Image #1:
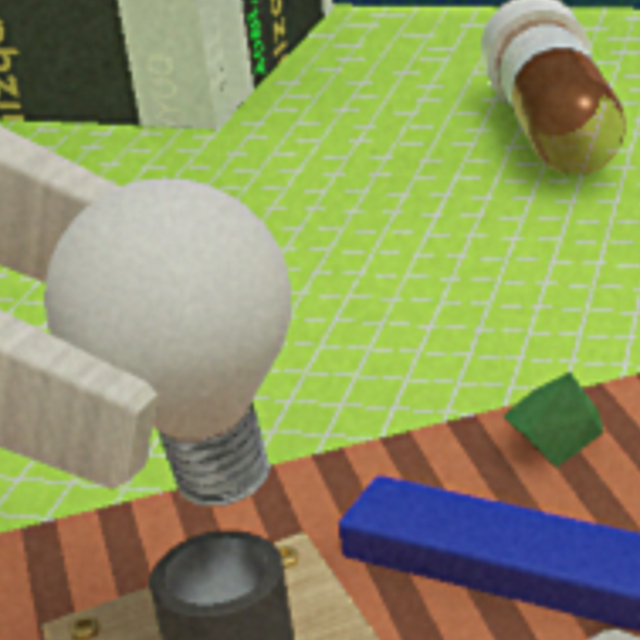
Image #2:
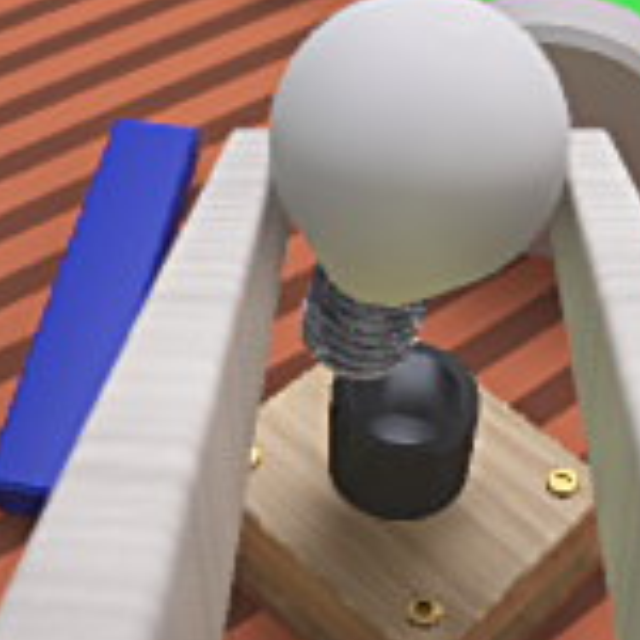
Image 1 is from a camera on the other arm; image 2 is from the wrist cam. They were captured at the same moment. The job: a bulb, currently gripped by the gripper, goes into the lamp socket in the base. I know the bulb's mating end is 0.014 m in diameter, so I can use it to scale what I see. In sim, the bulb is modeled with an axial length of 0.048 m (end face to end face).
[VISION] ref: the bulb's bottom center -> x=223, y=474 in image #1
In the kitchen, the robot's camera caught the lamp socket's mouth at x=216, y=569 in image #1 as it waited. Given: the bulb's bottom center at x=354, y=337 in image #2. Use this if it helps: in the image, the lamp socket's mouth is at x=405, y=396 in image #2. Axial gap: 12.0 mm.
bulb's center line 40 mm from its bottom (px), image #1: x=155, y=251
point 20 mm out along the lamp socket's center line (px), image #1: x=194, y=456
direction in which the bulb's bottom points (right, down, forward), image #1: [0.11, 0.74, 0.66]
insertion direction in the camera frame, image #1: [0.06, 0.84, 0.54]
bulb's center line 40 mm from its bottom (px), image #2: x=438, y=82
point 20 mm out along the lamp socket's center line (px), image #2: x=417, y=292
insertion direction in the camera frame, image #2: [-0.07, 0.76, 0.65]
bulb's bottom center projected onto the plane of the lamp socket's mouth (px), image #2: x=350, y=397
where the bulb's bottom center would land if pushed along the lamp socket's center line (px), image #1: x=234, y=539
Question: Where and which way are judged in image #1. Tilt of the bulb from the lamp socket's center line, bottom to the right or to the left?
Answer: right
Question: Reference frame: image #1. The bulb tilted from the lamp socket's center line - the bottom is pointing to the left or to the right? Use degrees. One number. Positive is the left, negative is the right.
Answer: -5.1
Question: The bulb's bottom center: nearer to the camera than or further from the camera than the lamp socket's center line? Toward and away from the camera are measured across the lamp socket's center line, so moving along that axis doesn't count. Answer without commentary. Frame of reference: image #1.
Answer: further
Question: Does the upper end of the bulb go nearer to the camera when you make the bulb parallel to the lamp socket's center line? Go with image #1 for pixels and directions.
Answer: no
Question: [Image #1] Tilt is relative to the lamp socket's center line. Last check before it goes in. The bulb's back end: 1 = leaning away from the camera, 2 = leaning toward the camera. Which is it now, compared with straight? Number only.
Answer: 2
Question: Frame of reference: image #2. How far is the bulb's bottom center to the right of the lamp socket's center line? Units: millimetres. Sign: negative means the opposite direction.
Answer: -7
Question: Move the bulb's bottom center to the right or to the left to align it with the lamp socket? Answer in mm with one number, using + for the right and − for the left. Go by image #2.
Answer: 7
